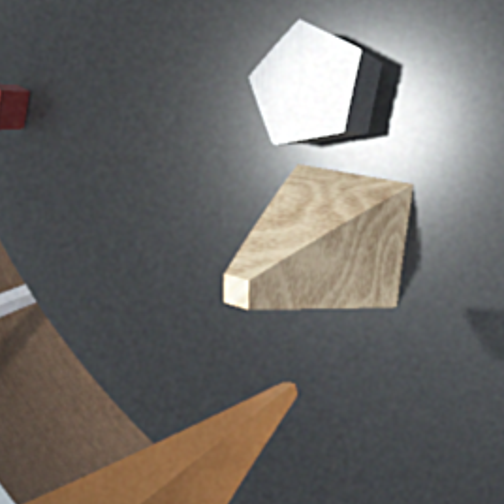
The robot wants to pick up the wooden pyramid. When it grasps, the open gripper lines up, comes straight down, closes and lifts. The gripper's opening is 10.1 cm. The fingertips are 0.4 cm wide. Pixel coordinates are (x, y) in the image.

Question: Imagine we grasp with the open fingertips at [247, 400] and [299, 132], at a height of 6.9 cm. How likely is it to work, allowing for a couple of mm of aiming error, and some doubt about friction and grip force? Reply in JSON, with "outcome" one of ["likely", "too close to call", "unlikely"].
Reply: {"outcome": "likely"}
